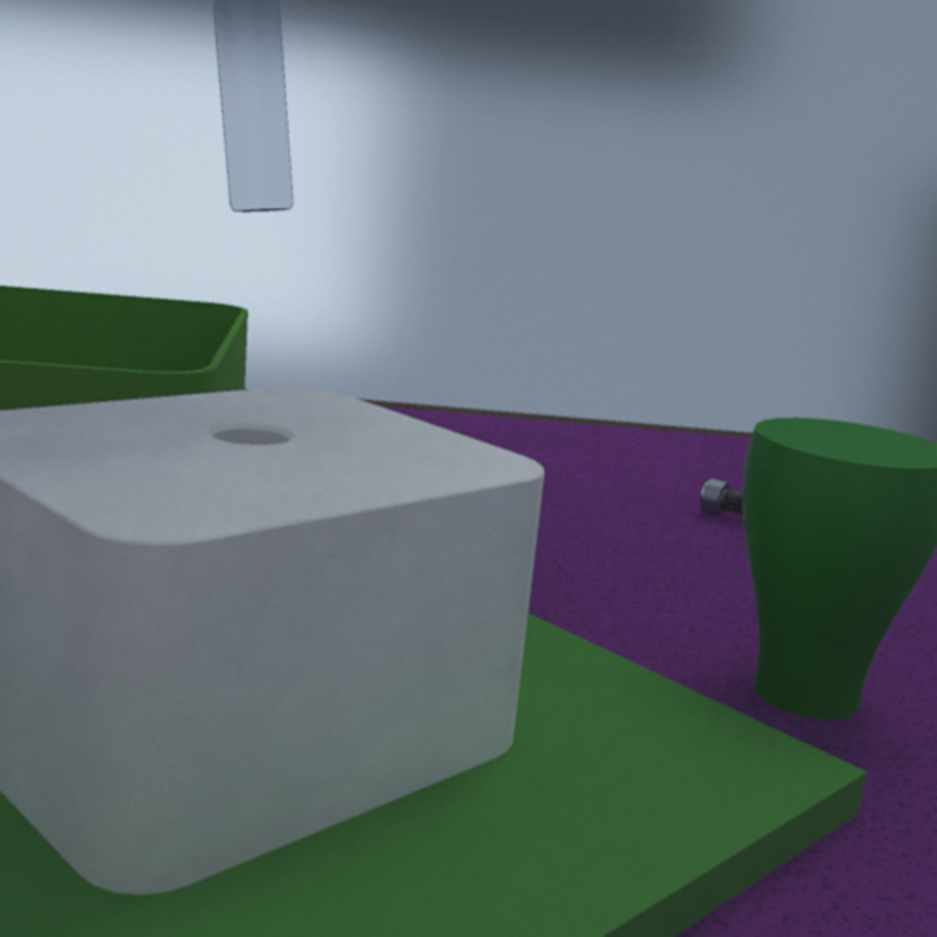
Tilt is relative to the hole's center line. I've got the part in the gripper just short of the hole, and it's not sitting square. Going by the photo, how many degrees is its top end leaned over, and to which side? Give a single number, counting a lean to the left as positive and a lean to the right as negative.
7°
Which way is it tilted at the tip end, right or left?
right
